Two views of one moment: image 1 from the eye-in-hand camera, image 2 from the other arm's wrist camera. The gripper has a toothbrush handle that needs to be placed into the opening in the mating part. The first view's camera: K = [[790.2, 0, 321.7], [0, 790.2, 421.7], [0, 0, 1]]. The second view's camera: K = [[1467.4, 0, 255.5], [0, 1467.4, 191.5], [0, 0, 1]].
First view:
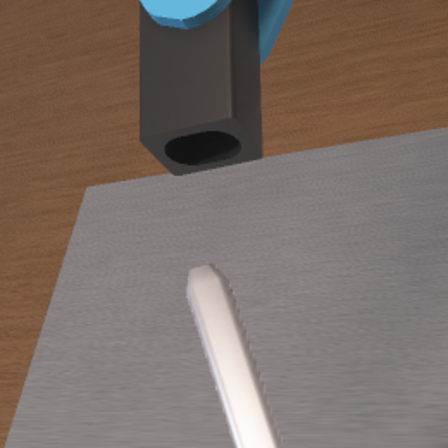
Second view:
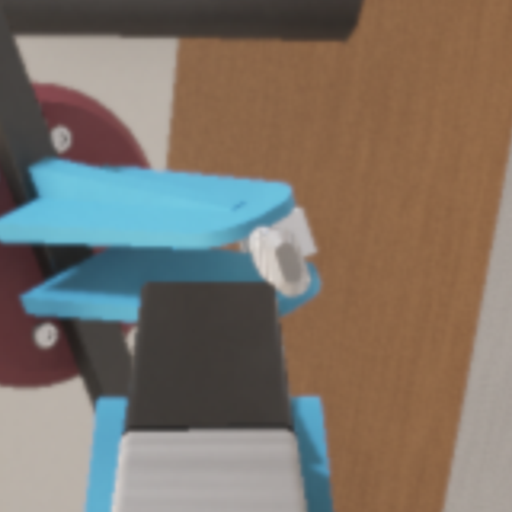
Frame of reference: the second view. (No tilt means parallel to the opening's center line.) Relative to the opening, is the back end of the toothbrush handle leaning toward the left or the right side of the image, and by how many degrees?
Toward the left side, 2 degrees
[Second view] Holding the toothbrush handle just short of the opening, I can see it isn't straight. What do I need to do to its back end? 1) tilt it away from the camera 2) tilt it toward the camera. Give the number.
2
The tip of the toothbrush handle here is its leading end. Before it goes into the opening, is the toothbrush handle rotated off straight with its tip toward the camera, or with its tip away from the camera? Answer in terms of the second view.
It's rotated with its tip toward the camera.
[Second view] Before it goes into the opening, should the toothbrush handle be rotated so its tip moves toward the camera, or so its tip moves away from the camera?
It should be rotated so its tip moves away from the camera.
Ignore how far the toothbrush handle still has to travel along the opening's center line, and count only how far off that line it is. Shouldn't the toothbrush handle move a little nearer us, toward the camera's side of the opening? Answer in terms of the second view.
No
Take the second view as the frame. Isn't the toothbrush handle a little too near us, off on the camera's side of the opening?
Yes
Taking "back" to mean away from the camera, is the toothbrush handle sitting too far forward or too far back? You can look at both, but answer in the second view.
too far forward
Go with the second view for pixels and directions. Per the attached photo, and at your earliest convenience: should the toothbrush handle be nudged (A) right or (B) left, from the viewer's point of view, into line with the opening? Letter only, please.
B
